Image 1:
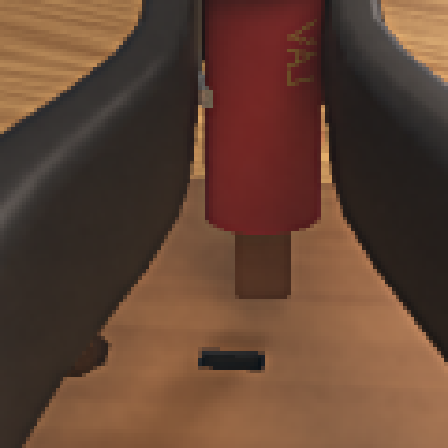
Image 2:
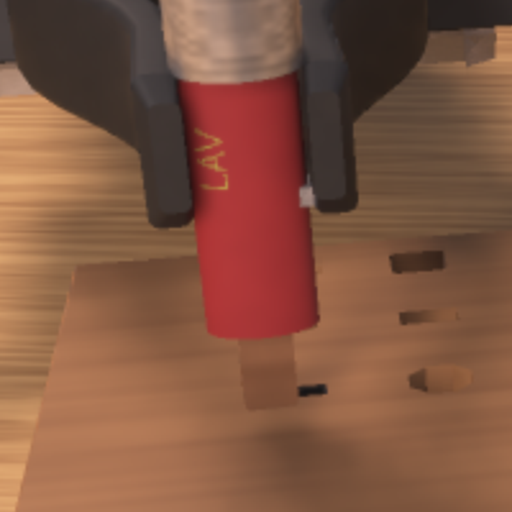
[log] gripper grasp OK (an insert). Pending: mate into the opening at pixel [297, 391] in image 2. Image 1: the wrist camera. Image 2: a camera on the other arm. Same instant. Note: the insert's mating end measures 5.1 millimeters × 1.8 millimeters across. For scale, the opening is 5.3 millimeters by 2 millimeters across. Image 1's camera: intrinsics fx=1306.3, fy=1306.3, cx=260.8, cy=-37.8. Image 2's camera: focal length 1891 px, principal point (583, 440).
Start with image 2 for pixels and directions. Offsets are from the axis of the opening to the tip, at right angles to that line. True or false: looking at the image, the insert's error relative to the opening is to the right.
False
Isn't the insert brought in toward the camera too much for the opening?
Yes
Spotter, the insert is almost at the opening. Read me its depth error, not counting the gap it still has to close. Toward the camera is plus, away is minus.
+6.9 mm
